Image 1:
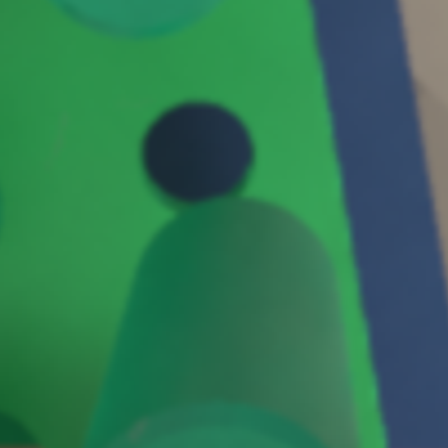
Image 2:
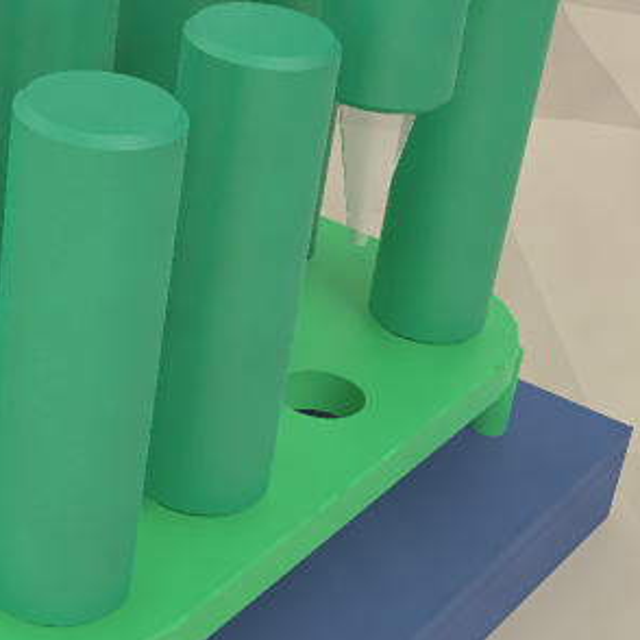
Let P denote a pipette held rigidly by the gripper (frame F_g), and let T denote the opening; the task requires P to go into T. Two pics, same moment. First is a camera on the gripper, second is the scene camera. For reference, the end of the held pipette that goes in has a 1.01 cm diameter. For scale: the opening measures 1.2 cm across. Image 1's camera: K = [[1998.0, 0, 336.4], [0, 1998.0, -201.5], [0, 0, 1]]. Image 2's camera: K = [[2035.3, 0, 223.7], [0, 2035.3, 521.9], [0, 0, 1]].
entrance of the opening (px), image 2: (320, 394)
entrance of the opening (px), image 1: (197, 158)
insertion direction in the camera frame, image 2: [-0.13, 0.82, 0.57]
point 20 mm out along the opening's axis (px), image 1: (198, 199)
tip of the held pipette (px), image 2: (357, 242)
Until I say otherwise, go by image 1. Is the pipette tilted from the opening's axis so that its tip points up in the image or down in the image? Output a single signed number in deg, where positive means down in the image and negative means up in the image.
+1
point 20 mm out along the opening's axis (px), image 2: (345, 258)
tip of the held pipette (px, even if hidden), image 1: (239, 244)
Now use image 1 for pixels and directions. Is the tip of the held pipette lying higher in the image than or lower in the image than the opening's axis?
lower
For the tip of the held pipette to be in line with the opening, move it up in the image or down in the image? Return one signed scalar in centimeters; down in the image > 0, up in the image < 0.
-0.32
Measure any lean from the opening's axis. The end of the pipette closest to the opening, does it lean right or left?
It leans right.
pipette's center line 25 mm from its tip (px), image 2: (387, 45)
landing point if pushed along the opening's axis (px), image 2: (325, 413)
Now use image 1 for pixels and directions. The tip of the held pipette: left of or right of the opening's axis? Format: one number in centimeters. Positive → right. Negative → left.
+0.36
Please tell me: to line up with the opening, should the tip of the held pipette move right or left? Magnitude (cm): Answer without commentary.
left, 0.36 cm
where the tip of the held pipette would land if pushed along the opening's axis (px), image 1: (232, 188)
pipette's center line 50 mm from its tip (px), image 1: (227, 412)
